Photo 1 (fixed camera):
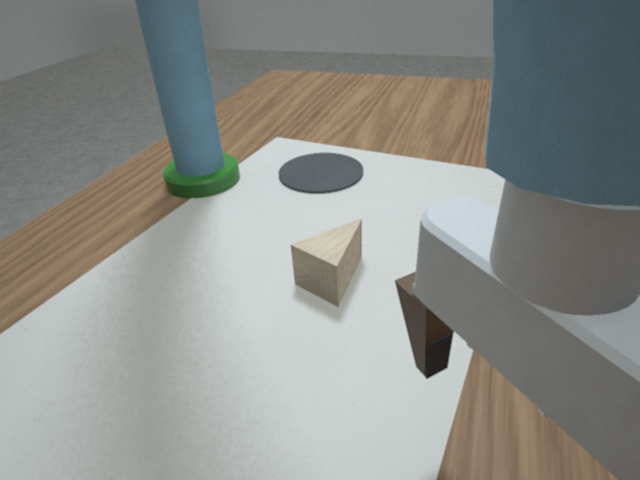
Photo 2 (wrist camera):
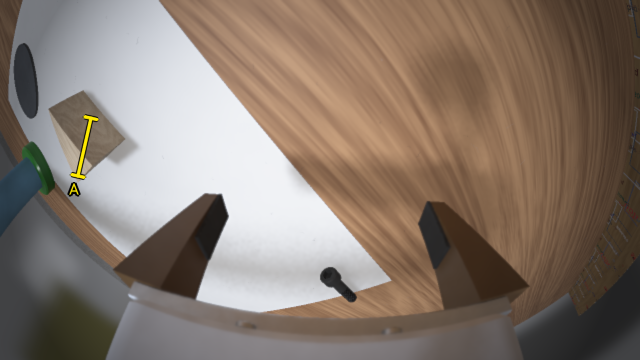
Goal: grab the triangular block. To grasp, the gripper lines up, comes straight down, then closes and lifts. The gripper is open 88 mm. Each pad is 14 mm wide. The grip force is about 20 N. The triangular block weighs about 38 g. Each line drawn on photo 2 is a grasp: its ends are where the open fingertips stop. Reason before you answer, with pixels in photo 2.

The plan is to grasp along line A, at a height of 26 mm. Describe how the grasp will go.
Open fingertips: [77, 175] and [91, 118]
Way in: clear.
The fingers overlap it by 16 mm from their tips.
Width at the pads: 40 mm
Once gripped, the pads press on it about 20° from head-on.
Weight: about 38 g
Center of mass: [87, 140], 3 mm horizontally from the middle of where it's gripped
The pads can hold that.
Answer: It's held firmly, and lifts cleanly.
